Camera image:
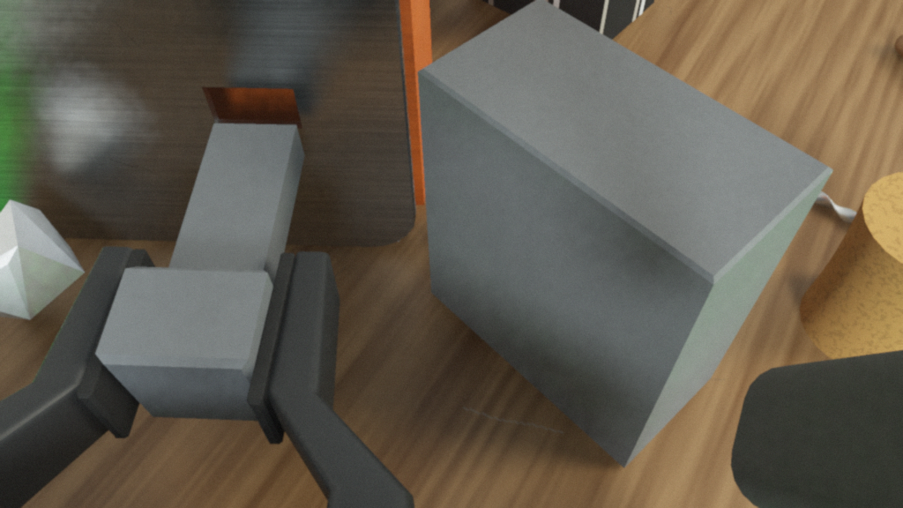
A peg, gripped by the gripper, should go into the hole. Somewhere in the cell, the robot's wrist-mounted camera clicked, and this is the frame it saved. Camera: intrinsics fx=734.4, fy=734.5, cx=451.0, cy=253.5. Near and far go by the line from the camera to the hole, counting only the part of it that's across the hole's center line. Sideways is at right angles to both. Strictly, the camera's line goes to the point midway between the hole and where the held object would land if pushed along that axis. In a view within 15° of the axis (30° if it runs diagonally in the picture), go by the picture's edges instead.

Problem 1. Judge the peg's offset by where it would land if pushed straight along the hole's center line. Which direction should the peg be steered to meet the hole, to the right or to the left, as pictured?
It should be steered to the left.
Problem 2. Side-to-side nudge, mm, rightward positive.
-2.6 mm
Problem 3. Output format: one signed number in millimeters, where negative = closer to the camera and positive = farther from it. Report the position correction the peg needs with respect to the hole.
-1.4
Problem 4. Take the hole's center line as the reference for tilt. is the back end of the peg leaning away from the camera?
yes
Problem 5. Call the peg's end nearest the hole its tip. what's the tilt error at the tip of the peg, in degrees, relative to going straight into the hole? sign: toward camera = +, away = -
+2°
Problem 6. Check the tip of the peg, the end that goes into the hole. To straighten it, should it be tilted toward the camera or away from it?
Away from it
